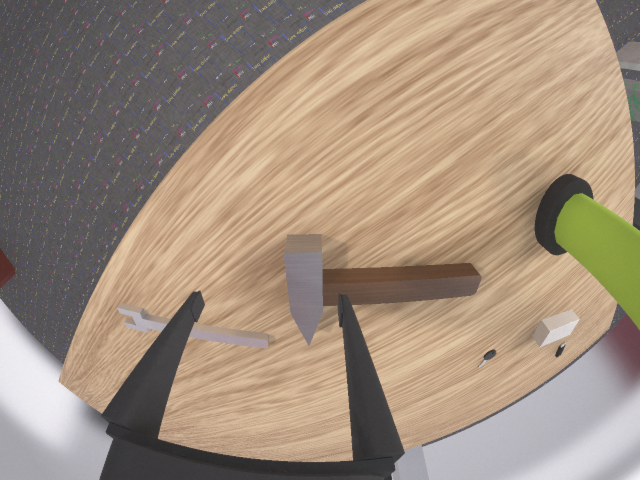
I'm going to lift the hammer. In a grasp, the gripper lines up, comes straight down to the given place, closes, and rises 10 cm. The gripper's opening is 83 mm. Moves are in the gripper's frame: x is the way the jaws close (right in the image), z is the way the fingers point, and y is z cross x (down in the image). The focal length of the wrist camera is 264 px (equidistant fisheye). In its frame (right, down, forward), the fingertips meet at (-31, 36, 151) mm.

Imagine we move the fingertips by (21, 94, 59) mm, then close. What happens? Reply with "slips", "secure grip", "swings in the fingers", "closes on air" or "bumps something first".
swings in the fingers
